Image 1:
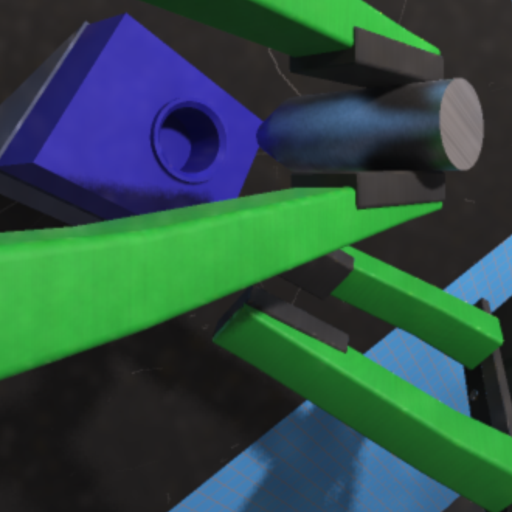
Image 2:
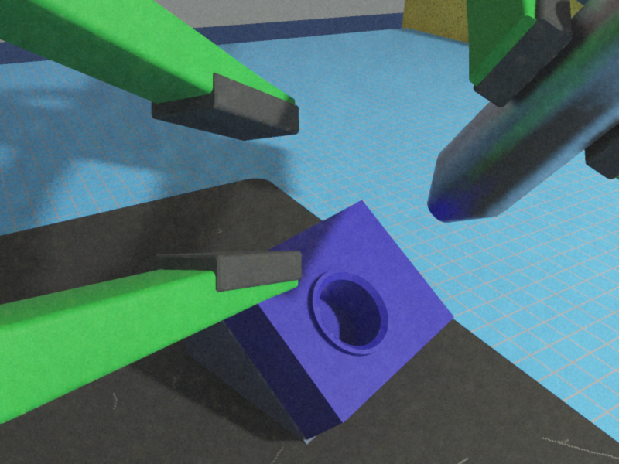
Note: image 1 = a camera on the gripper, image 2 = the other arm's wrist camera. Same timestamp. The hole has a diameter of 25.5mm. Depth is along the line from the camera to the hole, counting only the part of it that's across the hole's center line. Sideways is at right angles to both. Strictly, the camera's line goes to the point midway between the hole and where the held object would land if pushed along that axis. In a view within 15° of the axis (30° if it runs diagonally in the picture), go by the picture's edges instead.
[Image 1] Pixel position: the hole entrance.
(194, 139)

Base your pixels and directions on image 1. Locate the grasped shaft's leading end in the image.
(268, 137)

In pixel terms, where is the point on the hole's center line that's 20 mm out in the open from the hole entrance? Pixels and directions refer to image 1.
(229, 135)

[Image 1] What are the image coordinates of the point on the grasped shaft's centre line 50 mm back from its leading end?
(395, 128)

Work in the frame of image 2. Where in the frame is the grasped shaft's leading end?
(440, 209)

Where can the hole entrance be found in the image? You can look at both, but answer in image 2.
(353, 309)

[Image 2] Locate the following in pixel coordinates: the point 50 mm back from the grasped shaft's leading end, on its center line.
(575, 88)

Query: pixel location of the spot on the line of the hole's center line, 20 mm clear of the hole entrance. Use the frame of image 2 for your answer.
(385, 285)

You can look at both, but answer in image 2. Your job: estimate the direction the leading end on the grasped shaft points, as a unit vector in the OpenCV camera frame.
[-0.43, 0.51, 0.74]

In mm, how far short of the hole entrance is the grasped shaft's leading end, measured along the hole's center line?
50.6 mm

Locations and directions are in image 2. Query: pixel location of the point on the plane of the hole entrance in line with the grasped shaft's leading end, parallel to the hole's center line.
(352, 282)

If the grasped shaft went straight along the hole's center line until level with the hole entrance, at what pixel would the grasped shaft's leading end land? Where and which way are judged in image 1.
(169, 147)

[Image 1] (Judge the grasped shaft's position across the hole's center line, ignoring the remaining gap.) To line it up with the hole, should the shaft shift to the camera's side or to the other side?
the other side

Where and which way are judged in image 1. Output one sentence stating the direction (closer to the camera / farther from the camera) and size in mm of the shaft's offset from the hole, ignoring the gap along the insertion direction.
The shaft is 10.6 mm closer to the camera.

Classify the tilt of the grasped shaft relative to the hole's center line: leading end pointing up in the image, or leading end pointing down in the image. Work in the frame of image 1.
Up

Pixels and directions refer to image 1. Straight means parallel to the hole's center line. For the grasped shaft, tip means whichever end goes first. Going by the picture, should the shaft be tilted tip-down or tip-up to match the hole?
tip-down

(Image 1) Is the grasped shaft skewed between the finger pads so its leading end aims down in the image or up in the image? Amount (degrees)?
0.0°
